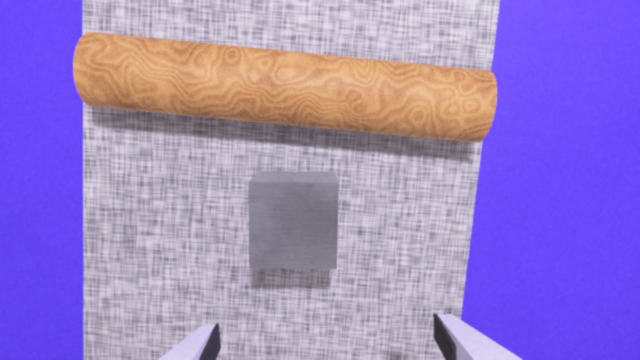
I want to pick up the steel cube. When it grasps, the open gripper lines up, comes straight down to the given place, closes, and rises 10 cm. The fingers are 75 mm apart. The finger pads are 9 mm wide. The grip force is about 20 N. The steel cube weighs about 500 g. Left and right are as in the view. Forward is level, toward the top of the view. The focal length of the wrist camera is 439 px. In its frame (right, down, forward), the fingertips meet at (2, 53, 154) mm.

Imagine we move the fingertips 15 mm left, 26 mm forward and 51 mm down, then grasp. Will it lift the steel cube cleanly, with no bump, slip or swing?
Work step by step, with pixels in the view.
Open fingertips: (209, 228) and (373, 220)
Their height above the table: 36 mm
Way in: clear.
The fingers overlap it by 4 mm from their tips.
Width at the pads: 40 mm
Once gripped, the pads press on it head-on.
Weight: about 500 g
Center of mass: (295, 216), 0 mm horizontally from the middle of where it's gripped
The pads can hold that.
Answer: Yes.

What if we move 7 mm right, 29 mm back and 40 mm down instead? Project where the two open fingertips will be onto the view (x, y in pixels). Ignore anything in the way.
(257, 353) and (423, 345)

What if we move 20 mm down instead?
(231, 310) and (419, 301)

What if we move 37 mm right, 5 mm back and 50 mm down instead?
(322, 291) and (483, 284)
